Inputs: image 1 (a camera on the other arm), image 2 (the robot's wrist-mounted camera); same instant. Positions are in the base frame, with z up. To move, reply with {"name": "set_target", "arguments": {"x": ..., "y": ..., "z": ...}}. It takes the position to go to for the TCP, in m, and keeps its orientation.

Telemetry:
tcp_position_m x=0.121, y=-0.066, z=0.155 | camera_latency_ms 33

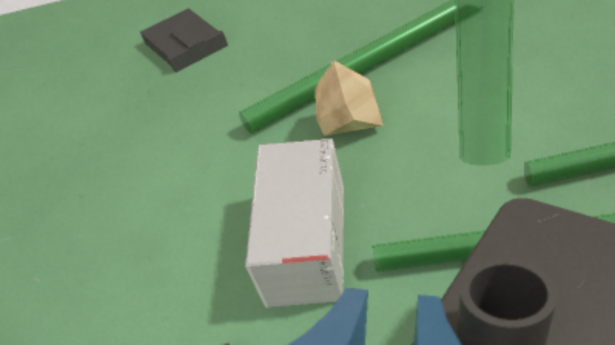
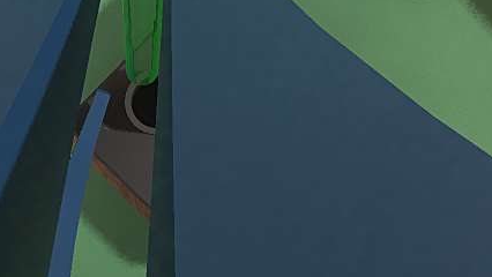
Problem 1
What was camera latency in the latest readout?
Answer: 33 ms
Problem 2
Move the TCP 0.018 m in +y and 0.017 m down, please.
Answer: {"name": "set_target", "arguments": {"x": 0.121, "y": -0.048, "z": 0.138}}
